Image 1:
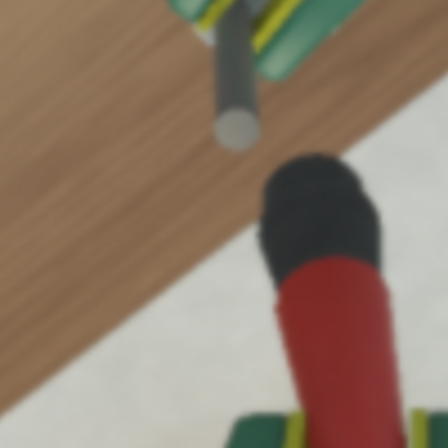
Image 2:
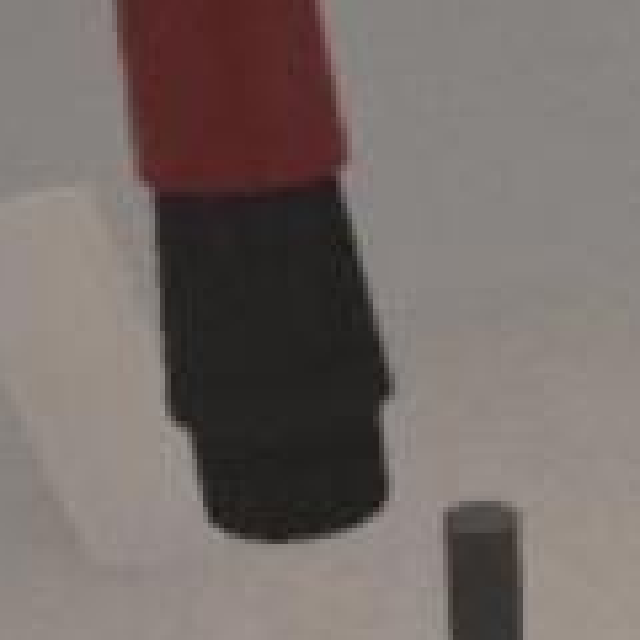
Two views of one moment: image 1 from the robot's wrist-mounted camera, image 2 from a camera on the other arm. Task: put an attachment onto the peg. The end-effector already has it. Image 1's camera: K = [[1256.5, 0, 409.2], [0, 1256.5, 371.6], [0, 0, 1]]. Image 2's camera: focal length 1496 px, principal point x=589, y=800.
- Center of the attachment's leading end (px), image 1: x=313, y=197
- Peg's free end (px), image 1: x=237, y=129
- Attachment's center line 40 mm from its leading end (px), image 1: x=350, y=400
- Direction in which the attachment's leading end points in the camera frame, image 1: [-0.16, -0.64, 0.75]
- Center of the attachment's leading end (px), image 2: x=298, y=503
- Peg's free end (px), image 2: x=481, y=517
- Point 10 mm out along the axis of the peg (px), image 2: x=475, y=383
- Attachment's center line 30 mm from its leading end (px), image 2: x=224, y=53
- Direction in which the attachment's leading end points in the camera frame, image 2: [0.04, 0.81, 0.59]
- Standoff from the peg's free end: 0 mm
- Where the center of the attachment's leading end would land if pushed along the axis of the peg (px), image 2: x=299, y=508
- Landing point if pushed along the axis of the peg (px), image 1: x=313, y=195

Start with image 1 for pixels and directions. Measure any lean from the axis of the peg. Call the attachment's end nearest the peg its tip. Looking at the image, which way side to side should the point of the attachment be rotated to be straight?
Right

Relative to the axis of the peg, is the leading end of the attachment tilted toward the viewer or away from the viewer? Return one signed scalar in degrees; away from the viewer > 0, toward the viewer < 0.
-1

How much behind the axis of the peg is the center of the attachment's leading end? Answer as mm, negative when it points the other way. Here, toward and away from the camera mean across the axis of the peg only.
10

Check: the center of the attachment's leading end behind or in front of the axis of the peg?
Behind
